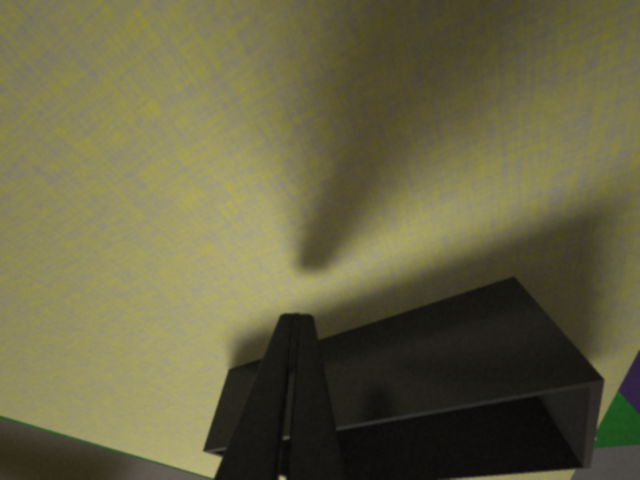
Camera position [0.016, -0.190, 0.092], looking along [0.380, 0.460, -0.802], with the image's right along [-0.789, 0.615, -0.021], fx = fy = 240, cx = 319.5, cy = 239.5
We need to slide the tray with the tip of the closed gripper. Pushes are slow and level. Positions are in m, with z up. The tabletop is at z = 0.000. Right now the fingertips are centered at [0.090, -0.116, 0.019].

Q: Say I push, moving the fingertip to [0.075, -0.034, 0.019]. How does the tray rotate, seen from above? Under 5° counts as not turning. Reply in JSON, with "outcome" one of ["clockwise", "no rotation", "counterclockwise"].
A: {"outcome": "clockwise"}

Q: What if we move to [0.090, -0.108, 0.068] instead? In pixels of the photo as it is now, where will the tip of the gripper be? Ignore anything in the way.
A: [299, 447]
